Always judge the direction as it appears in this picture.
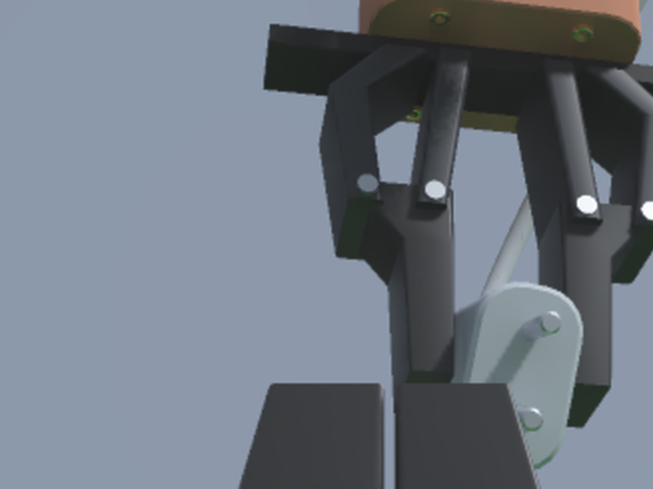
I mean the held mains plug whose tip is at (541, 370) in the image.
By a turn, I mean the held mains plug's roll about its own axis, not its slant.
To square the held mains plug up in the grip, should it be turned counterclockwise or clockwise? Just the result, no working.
Counterclockwise
